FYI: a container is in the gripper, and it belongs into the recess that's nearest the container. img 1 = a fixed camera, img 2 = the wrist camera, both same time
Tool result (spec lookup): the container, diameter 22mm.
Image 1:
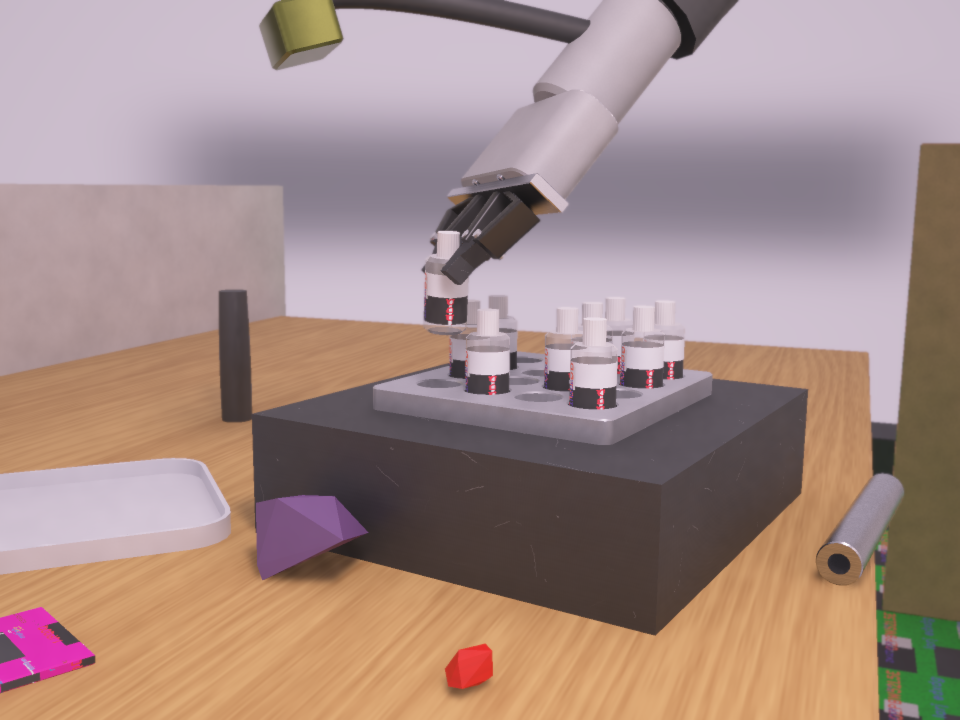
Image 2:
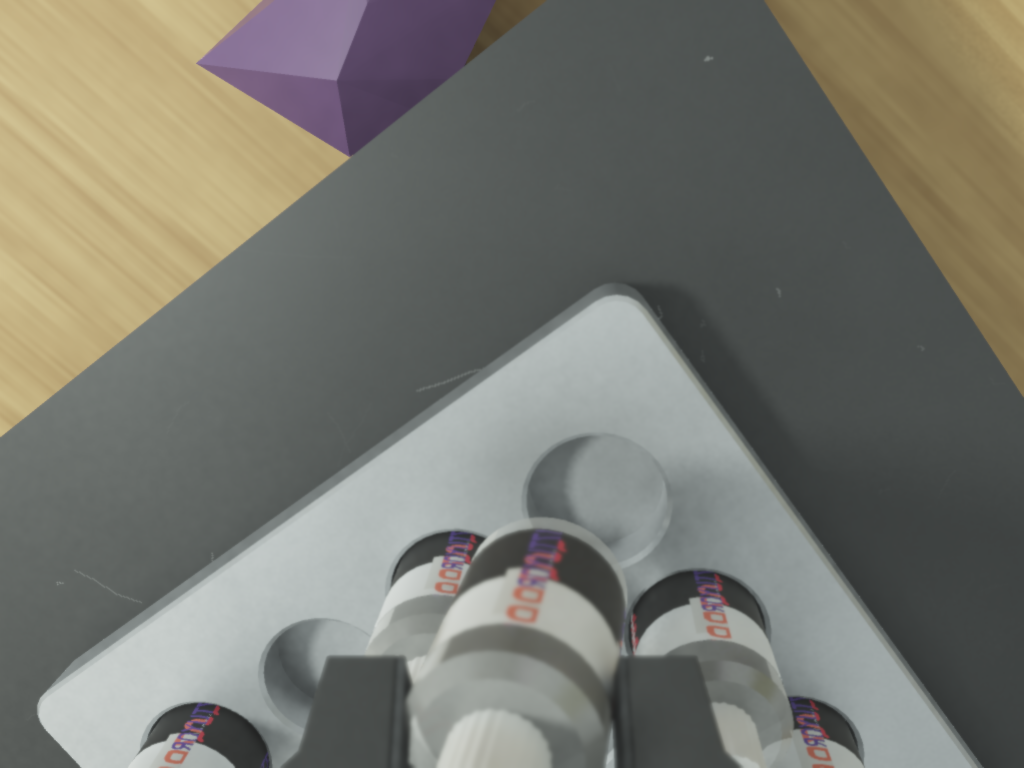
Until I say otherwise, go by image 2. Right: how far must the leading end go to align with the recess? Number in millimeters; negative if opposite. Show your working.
Leading end at (548, 585), recess at (596, 503)
Gap along the axis ≈ 28.4 mm
Pushed straight in, it lands at (554, 505)
Its miss has a component of 42.1 px left
Scale that way ≈ 6.07 px/mm
Offset = 42.1 / 6.07 = 6.9 mm
=> 6.9
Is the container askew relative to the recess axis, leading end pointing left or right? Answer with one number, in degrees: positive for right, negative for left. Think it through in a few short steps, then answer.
Leading end at (548, 585)
30 mm back along its center line: (512, 709)
If it were straight, that would be at (538, 710)
The difference has a component of 27.0 px left
At about 9.03 px/mm, that's 27.0 / 9.03 = 3.0 mm
Its back end leans asin(3.0 / 30) = 6° that way, so its leading end points right
=> 6
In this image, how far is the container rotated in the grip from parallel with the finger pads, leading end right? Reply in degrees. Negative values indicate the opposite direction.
10
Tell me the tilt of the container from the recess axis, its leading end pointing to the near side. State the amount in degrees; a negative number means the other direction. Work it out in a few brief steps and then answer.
If it were straight, the container would be seen about 27° from end-on
It's seen about 28° from end-on
Its back end leans 28 - 27 = 1° to the far side, so its leading end points to the near side
=> 1
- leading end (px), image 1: (444, 331)
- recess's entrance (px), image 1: (439, 383)
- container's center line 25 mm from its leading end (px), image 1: (446, 282)
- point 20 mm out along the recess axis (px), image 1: (439, 345)
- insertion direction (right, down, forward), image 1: [-0.01, 0.99, 0.17]
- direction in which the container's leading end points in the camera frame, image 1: [-0.05, 0.96, 0.26]
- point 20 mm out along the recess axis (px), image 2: (597, 556)
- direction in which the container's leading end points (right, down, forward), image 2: [0.17, -0.27, 0.95]
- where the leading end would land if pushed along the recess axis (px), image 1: (444, 385)
